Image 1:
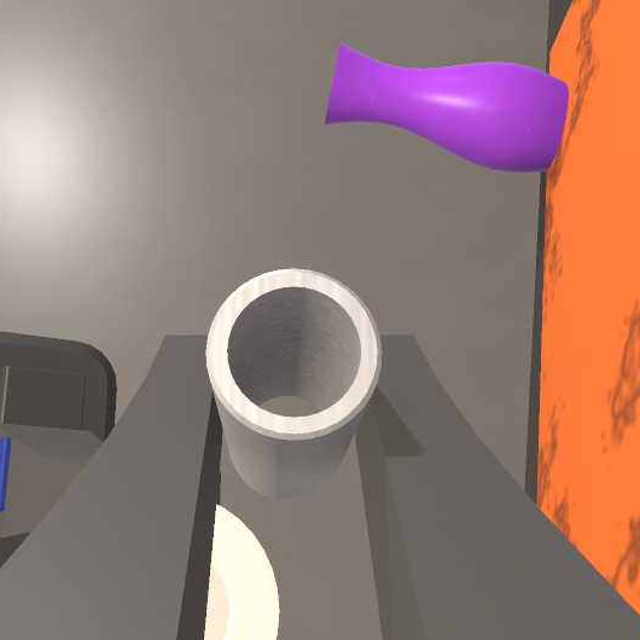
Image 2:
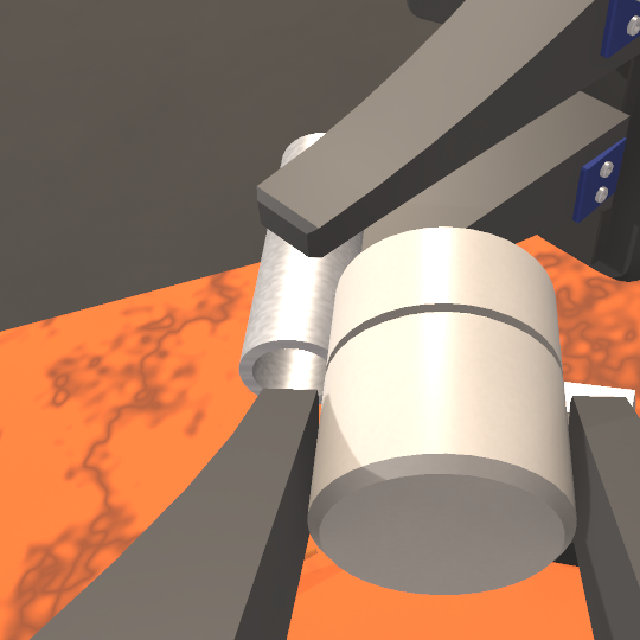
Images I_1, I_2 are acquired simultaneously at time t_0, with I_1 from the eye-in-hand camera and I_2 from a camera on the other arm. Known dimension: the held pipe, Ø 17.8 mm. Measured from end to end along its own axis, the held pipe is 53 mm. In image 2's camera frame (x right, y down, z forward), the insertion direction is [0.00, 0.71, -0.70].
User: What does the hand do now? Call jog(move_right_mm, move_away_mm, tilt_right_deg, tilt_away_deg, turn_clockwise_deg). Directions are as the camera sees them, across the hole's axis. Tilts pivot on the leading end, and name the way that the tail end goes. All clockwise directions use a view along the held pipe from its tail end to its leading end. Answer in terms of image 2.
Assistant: jog(22.6, -19.8, 0, 0, 0)
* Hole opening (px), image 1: [162, 612]
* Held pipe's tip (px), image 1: [287, 439]
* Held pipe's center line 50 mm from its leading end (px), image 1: [293, 357]
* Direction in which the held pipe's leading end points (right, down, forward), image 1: [-0.03, 0.36, 0.93]
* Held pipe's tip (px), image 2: [293, 374]
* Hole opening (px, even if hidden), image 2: [445, 306]
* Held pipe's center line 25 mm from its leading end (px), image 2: [310, 265]
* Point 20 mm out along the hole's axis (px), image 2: [446, 216]
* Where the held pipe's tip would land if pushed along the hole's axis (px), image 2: [293, 375]
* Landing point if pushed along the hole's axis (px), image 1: [287, 439]
